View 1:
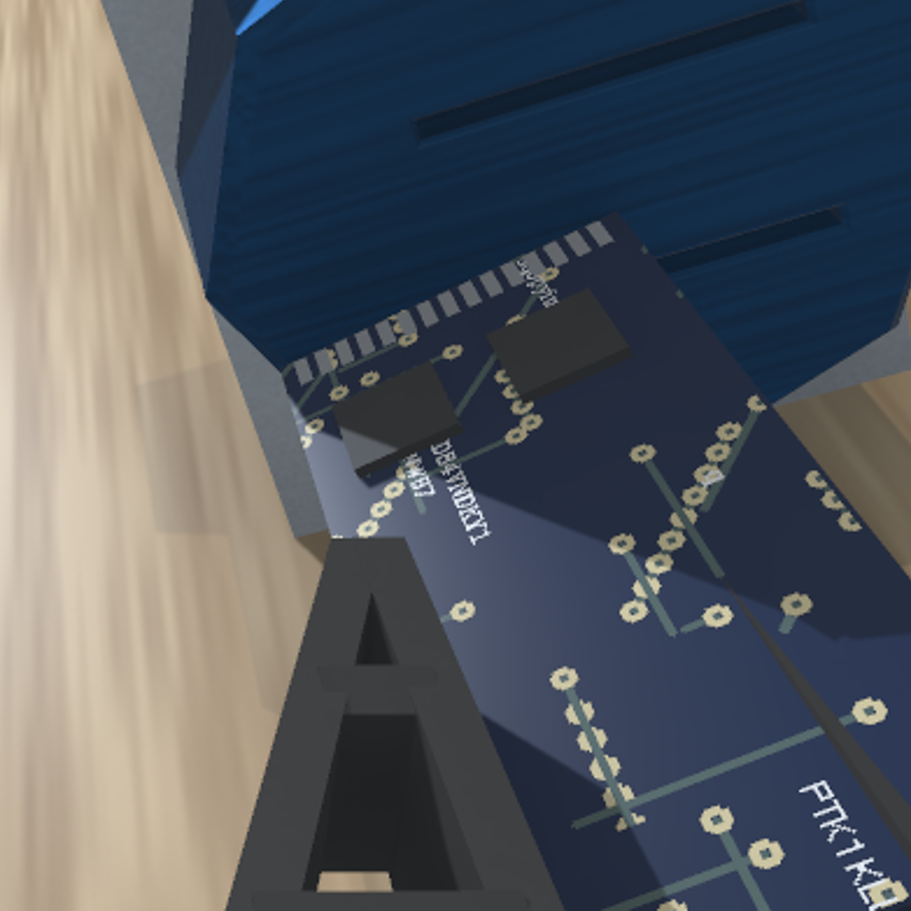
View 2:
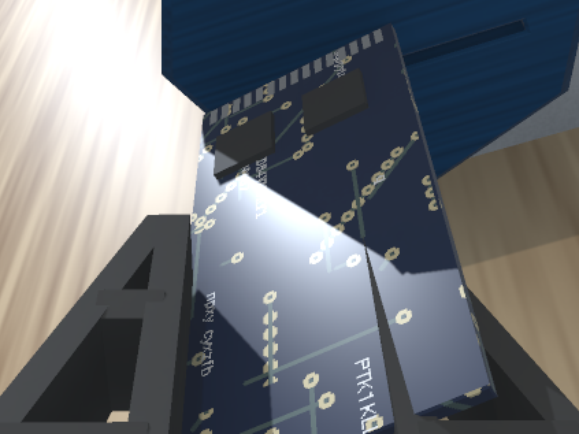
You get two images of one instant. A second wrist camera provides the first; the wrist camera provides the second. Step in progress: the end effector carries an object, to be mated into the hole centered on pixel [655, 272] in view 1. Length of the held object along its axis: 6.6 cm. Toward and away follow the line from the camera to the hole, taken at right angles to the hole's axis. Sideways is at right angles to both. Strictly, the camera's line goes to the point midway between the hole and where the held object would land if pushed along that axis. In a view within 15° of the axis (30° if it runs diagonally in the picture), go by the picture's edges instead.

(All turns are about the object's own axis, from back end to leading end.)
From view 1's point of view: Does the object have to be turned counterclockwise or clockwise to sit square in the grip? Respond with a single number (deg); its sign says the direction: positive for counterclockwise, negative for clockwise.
-30
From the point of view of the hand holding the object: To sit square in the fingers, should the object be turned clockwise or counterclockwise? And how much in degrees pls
Clockwise, 30°
